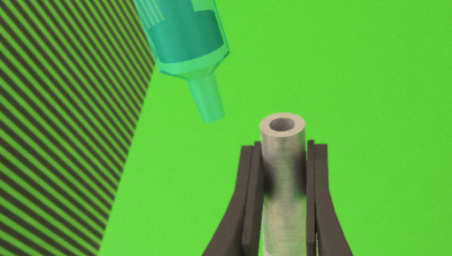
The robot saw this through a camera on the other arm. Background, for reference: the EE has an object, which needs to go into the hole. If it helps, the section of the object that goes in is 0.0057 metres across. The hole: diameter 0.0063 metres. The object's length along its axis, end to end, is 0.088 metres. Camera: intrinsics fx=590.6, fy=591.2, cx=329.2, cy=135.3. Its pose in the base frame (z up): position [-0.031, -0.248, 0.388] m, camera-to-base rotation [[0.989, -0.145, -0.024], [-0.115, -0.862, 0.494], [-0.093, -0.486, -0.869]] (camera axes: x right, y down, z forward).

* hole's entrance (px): (282, 124)
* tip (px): (214, 117)
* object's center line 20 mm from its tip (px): (181, 21)
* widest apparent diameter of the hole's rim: 26 px
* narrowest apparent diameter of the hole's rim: 14 px
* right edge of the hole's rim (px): (295, 123)
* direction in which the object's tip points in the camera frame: [0.22, 0.88, 0.42]
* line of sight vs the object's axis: 70°
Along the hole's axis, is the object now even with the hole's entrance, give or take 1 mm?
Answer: no
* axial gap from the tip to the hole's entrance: 13.4 mm
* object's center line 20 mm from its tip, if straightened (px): (200, 23)
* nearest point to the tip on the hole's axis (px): (278, 74)
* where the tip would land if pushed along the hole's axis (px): (221, 171)
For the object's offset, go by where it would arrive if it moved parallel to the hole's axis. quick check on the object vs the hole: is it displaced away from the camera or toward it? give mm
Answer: toward the camera, 16.1 mm
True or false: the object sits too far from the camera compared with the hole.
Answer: False
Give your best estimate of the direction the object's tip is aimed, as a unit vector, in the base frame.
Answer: [0.08, -0.58, -0.81]
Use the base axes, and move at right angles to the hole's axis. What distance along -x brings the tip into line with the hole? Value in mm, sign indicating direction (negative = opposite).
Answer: -12.7
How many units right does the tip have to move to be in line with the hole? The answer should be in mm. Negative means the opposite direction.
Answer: +14.5
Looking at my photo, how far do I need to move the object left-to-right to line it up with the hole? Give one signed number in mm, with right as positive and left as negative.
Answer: +14.5 mm
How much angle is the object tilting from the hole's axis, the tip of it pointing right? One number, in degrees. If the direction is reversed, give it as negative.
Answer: +10
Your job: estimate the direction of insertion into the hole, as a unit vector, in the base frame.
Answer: [-0.12, -0.45, -0.89]
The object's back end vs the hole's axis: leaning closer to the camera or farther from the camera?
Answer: farther
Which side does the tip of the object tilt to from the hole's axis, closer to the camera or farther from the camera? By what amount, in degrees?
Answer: closer, 10°
